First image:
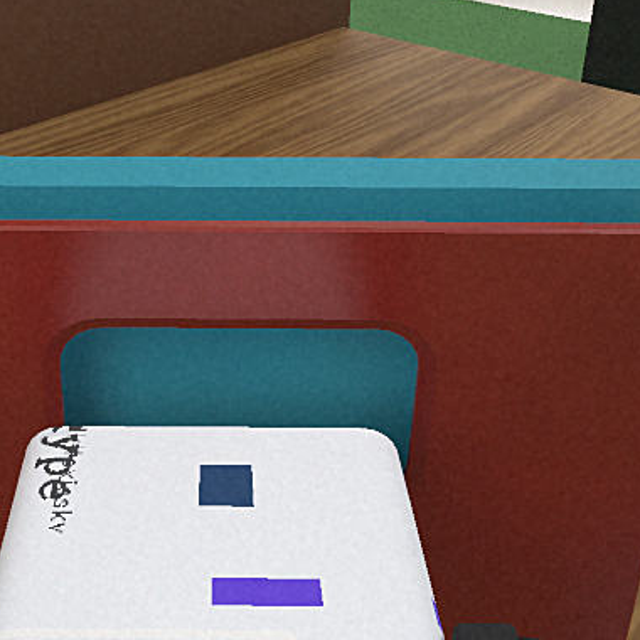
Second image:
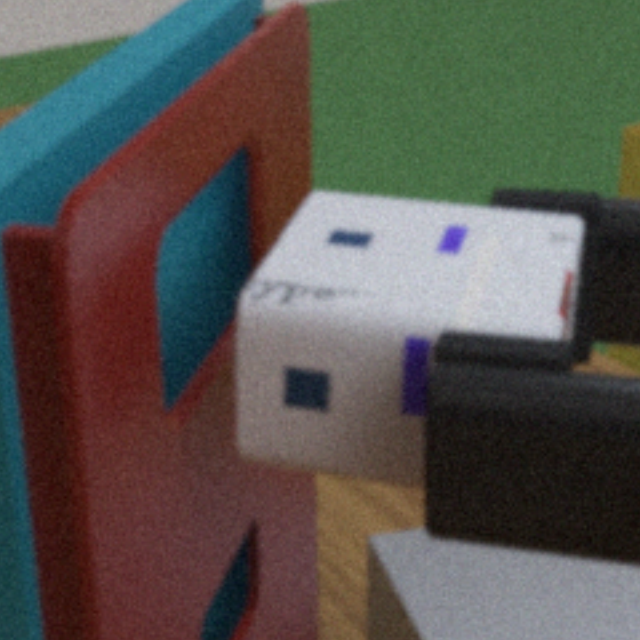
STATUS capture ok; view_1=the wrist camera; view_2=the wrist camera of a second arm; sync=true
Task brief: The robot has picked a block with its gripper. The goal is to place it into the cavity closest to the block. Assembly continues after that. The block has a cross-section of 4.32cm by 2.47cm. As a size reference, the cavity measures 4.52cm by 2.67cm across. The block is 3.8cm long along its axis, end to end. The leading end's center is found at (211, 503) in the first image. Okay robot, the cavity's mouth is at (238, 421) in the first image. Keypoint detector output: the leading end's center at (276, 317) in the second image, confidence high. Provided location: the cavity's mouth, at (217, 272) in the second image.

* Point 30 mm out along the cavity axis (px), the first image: (245, 623)
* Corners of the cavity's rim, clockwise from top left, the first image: (55, 331), (424, 334), (406, 504), (67, 501)
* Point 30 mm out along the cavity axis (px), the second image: (430, 291)
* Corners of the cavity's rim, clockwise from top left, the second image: (258, 134), (263, 294), (170, 432), (159, 244)
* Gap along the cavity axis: 9 mm
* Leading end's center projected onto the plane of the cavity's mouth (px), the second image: (211, 311)
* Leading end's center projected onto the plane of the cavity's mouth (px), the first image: (211, 449)

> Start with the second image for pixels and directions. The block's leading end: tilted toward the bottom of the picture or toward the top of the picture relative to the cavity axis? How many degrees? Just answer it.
2° up

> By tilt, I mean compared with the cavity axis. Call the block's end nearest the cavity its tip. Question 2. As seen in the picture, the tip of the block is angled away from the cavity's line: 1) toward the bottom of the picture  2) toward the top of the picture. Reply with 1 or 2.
2

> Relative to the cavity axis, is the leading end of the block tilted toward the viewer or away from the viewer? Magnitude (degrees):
1° toward

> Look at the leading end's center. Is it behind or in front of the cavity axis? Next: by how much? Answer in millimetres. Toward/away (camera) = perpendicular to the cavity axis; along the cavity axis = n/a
1 mm in front

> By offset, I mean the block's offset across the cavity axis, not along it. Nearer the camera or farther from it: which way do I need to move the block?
Farther from it.

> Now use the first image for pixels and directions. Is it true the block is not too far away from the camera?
No

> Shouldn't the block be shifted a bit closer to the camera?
Yes
